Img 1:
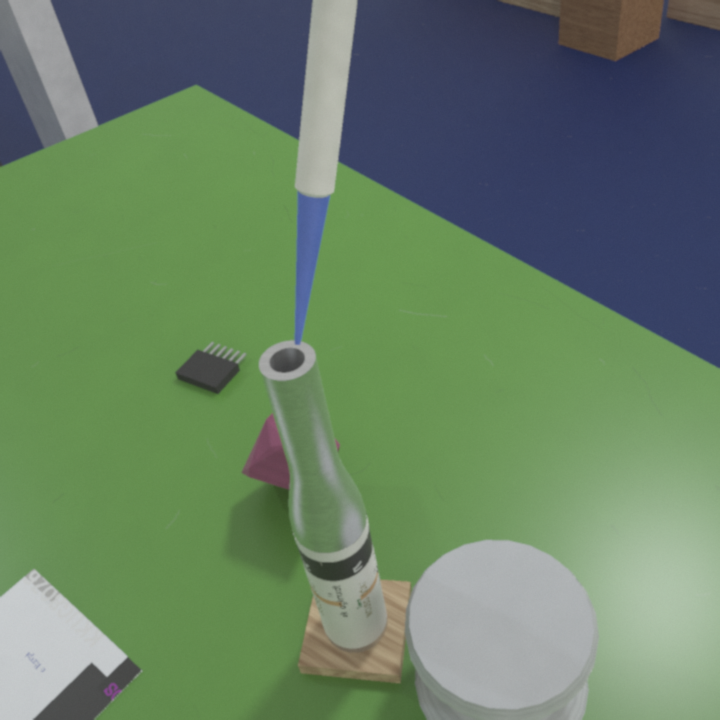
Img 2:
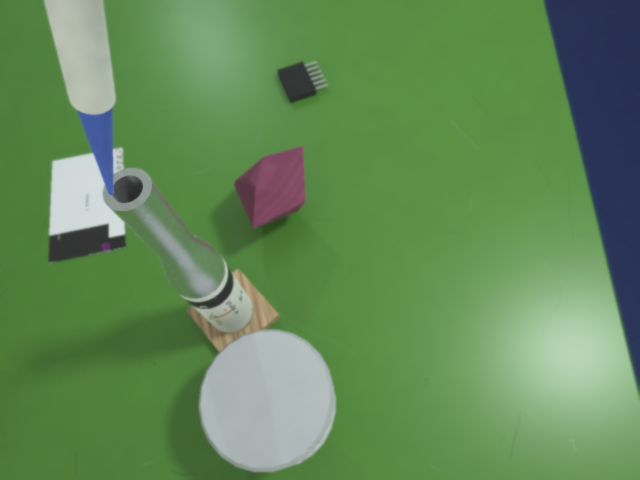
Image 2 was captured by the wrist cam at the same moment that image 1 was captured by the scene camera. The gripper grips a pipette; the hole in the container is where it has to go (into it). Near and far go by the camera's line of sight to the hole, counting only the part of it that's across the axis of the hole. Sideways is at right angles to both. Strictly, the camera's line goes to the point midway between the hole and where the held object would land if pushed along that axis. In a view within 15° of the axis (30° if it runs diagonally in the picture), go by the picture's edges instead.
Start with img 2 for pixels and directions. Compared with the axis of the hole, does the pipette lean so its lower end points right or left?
left
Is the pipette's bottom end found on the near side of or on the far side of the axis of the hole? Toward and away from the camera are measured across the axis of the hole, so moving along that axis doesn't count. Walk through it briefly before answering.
Img 2: lower end at [110, 192], hole at [127, 189]
Img 1: lower end at [297, 343], hole at [287, 360]
Let g be the gap along the axis, d the offset away from img 2's camera, and s the offset to the right in img 2
s ≈ -4.6 mm
In img 2 it looks 2.0 mm out along the axis: 0.63 g + 0.78 d + 0.02 s = 2.0
In img 1 it looks 3.9 mm across the axis (right is positive): -0.93 d + 0.36 s = 3.9
Solving: g = 10.7 mm, d = -6.0 mm
Answer: near side
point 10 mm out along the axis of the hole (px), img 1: [280, 334]
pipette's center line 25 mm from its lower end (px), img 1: [306, 260]
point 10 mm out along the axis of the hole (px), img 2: [113, 173]
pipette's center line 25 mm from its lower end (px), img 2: [102, 146]
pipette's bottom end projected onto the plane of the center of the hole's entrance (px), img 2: [125, 208]
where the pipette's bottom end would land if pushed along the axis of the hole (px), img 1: [304, 371]
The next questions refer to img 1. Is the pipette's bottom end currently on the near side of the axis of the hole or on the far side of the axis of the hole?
near side
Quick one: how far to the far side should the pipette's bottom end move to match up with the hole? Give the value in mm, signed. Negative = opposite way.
6.4
